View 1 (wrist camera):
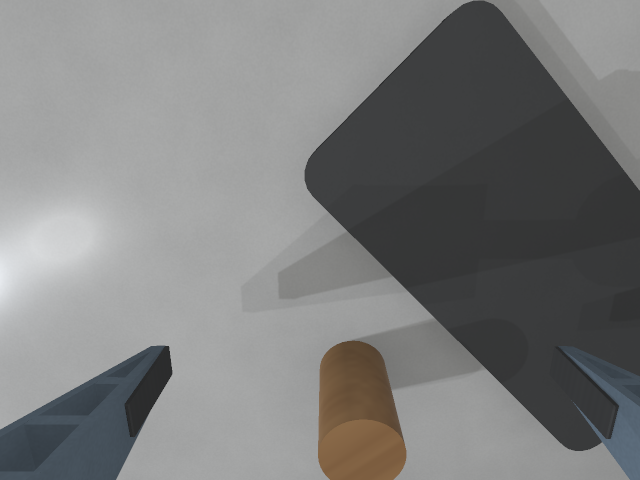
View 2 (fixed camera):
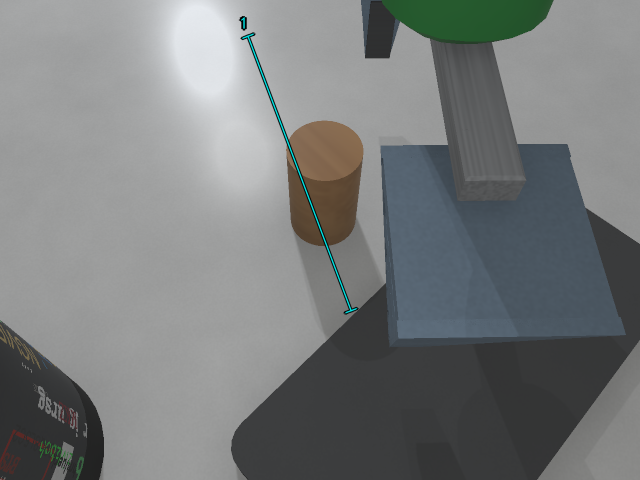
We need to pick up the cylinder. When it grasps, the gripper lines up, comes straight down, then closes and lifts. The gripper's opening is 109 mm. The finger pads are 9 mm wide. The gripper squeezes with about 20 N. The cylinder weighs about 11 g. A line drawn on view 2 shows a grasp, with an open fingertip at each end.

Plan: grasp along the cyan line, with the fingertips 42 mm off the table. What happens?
The fingers miss it, and close on air.
